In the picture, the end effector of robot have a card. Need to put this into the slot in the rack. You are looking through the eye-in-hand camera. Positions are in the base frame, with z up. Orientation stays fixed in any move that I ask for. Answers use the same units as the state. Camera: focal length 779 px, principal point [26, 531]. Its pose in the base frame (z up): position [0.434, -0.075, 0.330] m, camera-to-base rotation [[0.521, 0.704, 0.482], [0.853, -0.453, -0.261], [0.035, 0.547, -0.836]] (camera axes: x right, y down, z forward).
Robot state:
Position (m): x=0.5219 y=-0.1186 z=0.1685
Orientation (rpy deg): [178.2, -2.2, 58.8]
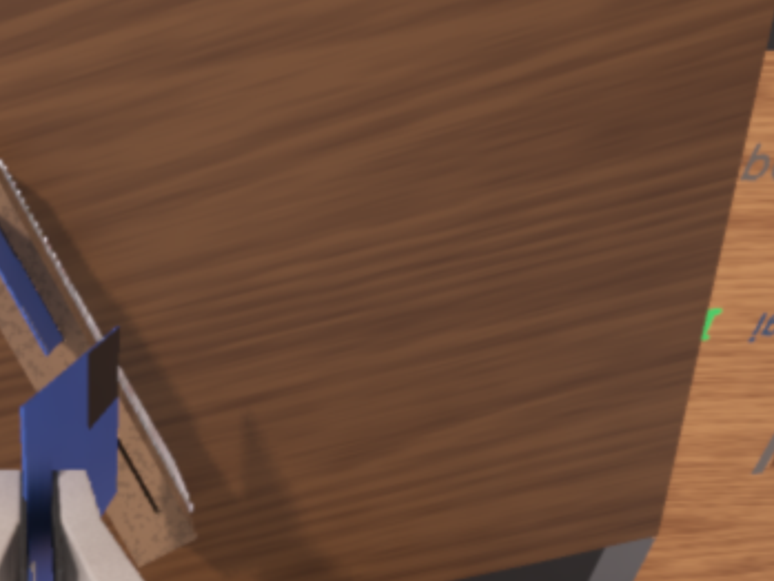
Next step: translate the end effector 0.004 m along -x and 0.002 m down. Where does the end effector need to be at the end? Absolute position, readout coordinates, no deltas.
x=0.5179 y=-0.1186 z=0.1665
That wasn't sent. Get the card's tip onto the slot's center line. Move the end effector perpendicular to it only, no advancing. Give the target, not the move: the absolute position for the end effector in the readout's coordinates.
x=0.5409 y=-0.1273 z=0.1744
